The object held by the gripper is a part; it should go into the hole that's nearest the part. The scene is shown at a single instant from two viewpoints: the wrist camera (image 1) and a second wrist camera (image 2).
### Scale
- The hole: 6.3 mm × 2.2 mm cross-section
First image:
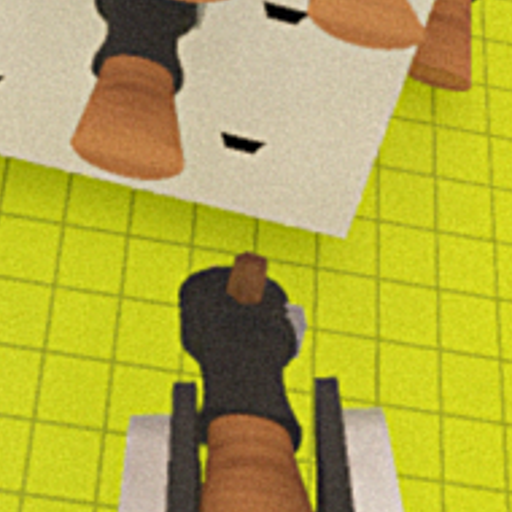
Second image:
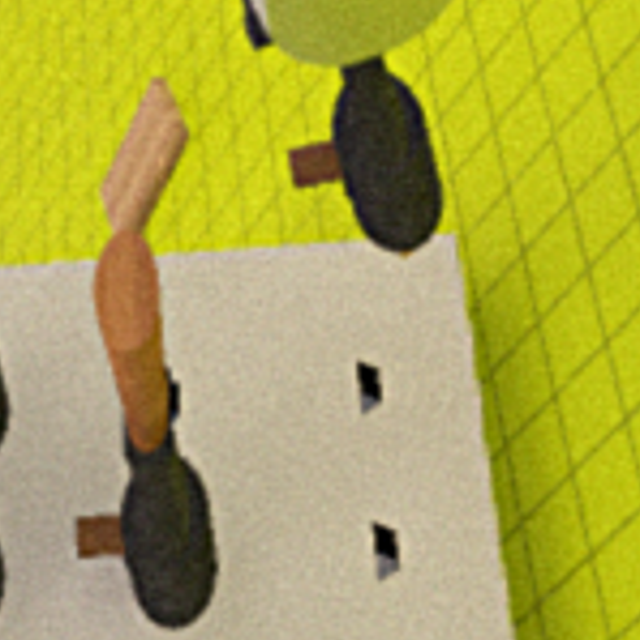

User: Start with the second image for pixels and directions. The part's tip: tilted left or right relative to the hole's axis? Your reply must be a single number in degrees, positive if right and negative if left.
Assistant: +9
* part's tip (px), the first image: [230, 272]
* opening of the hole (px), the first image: [241, 144]
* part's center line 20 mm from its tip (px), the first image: [241, 363]
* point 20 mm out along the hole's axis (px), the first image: [243, 229]
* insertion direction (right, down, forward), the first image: [0.00, -0.38, 0.93]
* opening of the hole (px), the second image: [369, 386]
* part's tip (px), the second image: [408, 239]
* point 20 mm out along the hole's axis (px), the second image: [365, 262]
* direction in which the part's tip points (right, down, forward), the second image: [0.20, 0.66, 0.73]
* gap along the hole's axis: 23.5 mm
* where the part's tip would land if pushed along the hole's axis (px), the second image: [409, 387]
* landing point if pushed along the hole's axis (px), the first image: [229, 167]

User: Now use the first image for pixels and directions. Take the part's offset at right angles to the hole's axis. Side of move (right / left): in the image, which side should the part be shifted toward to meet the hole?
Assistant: Right

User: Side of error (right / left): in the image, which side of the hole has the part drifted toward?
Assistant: Left
